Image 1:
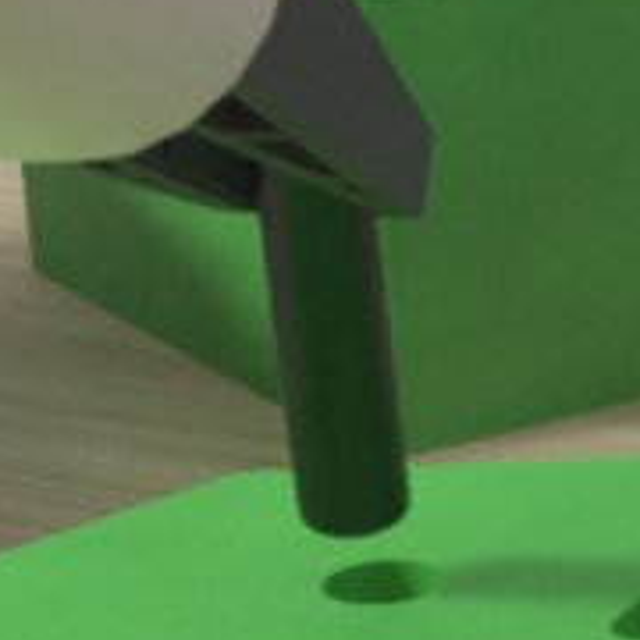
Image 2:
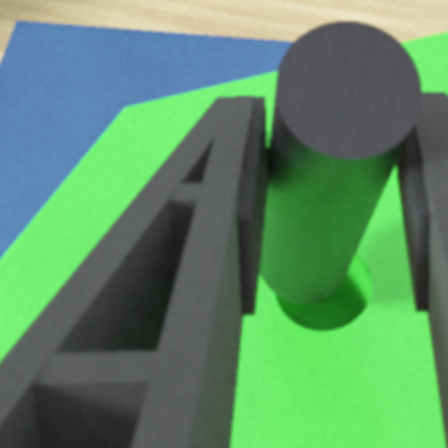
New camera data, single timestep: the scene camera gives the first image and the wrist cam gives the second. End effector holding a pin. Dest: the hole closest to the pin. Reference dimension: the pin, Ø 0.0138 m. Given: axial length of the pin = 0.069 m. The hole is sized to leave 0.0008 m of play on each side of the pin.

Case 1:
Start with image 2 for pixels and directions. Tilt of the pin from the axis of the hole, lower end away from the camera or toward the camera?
away
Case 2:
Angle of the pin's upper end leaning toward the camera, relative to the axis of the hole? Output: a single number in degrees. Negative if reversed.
16
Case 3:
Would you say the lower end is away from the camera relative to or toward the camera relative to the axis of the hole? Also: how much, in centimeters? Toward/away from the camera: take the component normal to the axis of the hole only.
toward, 0.04 cm
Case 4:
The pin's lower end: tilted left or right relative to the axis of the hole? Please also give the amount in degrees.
left, 5 degrees
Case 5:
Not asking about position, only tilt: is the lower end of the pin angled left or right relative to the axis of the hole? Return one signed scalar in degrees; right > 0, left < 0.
-5
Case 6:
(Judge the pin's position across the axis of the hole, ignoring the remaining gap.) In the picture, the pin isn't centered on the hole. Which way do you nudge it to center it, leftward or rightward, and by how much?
Rightward, 2.8 mm
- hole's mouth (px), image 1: (384, 582)
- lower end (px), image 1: (354, 504)
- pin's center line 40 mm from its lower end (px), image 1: (319, 229)
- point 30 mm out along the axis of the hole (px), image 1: (363, 346)
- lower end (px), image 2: (303, 255)
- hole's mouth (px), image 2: (323, 284)
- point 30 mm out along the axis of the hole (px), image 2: (319, 178)
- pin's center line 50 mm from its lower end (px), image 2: (332, 150)
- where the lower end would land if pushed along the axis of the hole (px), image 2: (305, 288)
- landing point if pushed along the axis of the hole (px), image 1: (361, 582)
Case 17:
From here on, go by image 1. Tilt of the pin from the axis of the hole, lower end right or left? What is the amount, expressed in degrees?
right, 2 degrees
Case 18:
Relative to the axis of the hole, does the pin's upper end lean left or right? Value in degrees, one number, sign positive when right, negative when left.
-2
